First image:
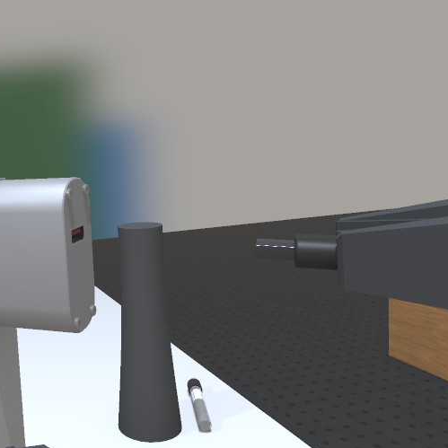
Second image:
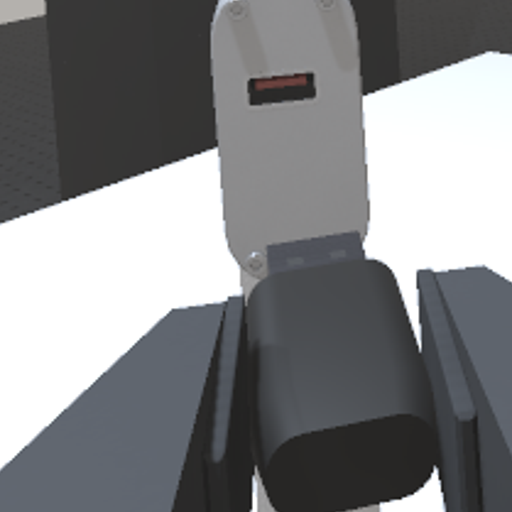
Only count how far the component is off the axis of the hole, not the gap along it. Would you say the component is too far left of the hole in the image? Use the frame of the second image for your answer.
No

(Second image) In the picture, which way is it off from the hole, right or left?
right

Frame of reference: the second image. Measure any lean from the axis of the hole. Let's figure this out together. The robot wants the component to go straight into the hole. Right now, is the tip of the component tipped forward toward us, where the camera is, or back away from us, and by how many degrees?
Forward toward us, 3 degrees.

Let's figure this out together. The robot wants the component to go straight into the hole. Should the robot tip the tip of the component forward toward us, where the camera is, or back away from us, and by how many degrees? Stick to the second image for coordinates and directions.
Back away from us, 3 degrees.

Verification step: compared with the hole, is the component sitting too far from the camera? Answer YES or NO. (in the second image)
YES

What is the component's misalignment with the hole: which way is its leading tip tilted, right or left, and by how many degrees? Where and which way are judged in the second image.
Left, 2 degrees

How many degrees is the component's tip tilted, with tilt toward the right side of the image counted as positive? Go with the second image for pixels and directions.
-2°

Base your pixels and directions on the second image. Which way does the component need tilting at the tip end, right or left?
Right
